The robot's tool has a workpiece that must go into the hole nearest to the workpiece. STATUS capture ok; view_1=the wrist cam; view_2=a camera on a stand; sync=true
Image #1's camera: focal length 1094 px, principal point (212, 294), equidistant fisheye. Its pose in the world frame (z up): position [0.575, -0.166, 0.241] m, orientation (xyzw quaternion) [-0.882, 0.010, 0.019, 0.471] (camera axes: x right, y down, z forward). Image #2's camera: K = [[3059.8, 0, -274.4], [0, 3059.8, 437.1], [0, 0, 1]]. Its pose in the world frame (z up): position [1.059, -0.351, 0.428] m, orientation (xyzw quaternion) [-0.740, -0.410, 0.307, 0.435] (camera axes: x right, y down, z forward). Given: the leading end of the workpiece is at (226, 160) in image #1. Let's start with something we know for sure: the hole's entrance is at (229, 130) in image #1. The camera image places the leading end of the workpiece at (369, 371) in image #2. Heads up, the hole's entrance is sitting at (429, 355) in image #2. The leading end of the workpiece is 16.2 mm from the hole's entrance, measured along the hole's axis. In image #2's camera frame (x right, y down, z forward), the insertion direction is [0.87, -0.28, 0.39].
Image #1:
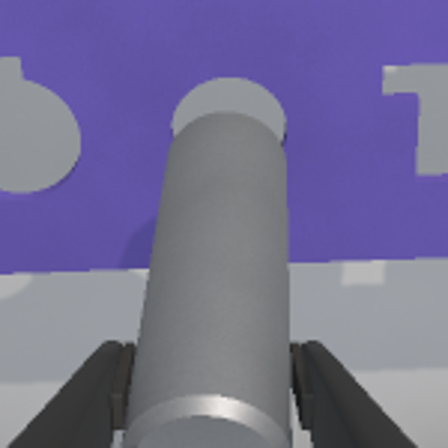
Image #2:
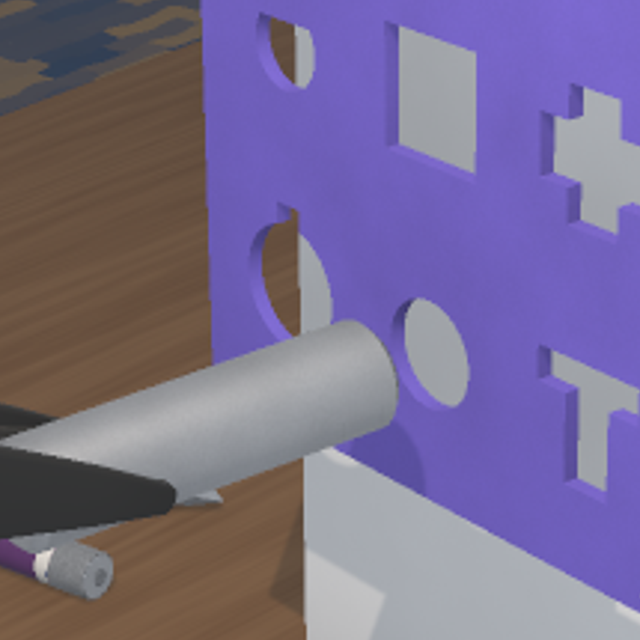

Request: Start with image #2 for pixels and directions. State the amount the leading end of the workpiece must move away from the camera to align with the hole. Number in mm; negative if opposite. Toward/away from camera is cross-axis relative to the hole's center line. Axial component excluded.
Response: -0.3
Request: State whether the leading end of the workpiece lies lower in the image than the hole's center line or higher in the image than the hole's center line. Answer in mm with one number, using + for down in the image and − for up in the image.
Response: -0.9
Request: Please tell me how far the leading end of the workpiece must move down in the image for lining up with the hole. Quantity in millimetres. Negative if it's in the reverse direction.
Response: 0.9
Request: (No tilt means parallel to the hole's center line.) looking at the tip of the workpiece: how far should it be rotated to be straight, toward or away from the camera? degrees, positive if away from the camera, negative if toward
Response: +3°
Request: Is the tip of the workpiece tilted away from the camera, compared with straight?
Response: No
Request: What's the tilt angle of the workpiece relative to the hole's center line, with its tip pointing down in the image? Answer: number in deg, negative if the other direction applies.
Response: 0
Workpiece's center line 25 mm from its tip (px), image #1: (222, 222)
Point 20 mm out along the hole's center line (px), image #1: (230, 170)
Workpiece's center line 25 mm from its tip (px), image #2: (275, 405)
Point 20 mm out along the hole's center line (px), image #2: (357, 379)
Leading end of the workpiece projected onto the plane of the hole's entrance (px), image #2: (426, 351)
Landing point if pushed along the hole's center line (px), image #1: (226, 128)
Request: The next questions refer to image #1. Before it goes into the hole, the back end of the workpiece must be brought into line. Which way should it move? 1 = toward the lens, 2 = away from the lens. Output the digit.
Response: 1
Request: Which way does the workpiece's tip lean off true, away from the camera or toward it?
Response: Toward
